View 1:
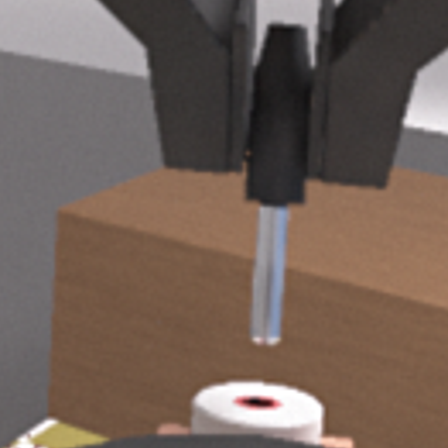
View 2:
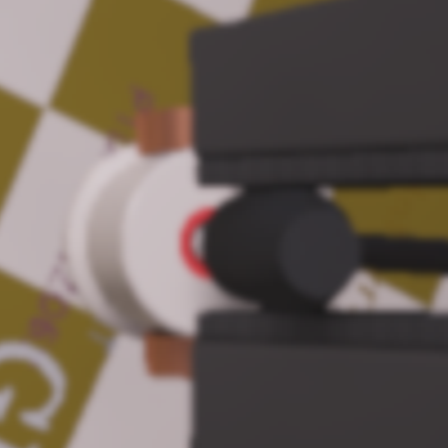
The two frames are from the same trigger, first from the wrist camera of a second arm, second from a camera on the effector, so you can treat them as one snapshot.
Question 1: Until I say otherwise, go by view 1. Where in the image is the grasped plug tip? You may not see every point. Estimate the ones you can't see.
(264, 341)

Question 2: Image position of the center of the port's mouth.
(258, 402)

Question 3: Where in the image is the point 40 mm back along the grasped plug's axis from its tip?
(286, 38)

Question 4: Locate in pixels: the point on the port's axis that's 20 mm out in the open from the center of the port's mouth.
(270, 247)

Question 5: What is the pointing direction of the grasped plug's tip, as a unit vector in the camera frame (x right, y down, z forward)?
[-0.07, 0.99, -0.14]

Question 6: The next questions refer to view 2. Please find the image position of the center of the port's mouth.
(213, 243)

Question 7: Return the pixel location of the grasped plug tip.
(215, 242)

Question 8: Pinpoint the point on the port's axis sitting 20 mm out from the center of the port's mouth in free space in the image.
(276, 244)

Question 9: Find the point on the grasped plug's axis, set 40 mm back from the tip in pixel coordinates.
(314, 252)

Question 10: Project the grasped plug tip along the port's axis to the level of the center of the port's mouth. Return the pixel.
(194, 241)

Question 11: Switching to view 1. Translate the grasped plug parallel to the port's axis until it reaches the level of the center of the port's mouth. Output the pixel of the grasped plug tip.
(260, 398)

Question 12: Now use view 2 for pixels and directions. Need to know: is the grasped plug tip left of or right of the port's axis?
left

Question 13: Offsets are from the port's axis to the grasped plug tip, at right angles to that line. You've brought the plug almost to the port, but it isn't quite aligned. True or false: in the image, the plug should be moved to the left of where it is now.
False

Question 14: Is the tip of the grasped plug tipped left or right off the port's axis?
right

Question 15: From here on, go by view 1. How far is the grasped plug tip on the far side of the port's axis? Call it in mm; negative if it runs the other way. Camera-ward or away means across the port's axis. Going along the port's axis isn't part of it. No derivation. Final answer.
1.8

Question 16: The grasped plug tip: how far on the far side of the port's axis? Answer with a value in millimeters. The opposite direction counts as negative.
1.8

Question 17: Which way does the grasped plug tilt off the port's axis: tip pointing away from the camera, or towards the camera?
towards
